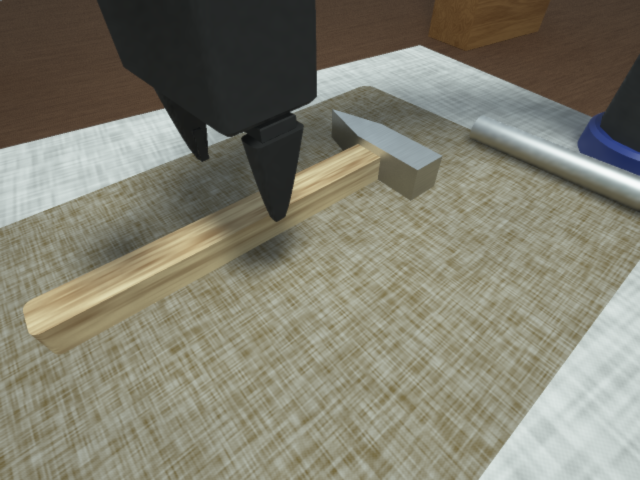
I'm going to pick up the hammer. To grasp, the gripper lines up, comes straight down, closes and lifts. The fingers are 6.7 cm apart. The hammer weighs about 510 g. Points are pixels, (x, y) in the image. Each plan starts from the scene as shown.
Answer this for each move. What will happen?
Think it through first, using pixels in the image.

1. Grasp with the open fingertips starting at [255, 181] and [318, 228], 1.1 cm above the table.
Way in: clear.
The fingers overlap it by 0.9 cm from their tips.
Width at the pads: 2.3 cm
Once gripped, the pads press on it head-on.
Weight: about 510 g
Center of mass: [368, 161], 7.6 cm horizontally from the middle of where it's gripped
That's more twist than the pads can resist.
Answer: It swings in the fingers, since they grip too far from its center of mass.

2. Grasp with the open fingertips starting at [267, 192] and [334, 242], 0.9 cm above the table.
Way in: clear.
The fingers overlap it by 1.1 cm from their tips.
Width at the pads: 2.3 cm
Once gripped, the pads press on it head-on.
Weight: about 510 g
Center of mass: [368, 161], 7.6 cm horizontally from the middle of where it's gripped
That's more twist than the pads can resist.
Answer: It swings in the fingers, since they grip too far from its center of mass.
